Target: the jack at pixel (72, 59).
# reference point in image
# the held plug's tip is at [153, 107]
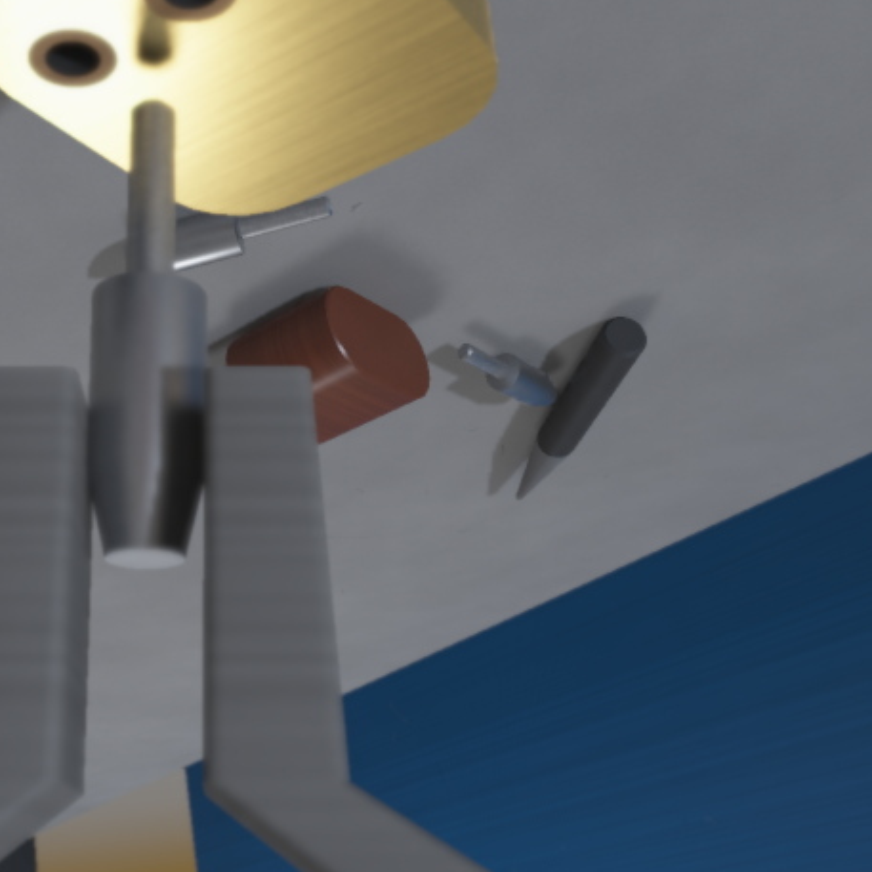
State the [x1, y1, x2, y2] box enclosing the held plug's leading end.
[136, 97, 169, 117]

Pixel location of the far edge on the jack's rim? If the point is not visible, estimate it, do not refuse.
[74, 77]

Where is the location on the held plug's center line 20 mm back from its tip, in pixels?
[149, 320]

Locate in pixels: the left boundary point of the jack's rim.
[44, 59]

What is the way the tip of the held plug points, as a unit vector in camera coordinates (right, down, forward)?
[0.00, -0.96, 0.29]

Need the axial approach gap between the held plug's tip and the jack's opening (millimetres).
2.6 mm

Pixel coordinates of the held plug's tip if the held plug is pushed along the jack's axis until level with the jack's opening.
[152, 82]

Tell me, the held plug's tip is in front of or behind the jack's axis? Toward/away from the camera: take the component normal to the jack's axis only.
Behind

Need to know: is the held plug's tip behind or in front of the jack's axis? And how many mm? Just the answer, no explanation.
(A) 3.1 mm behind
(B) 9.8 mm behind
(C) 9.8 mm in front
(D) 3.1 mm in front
A

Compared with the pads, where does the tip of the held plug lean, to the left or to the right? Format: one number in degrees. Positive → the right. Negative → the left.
0

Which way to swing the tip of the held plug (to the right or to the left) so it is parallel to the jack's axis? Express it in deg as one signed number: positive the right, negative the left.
-3

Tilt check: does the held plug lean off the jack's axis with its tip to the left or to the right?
Right

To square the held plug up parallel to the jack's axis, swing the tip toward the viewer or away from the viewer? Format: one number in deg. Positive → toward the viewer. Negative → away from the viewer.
-2

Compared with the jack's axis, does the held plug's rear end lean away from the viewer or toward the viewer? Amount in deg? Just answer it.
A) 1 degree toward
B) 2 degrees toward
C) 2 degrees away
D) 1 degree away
C
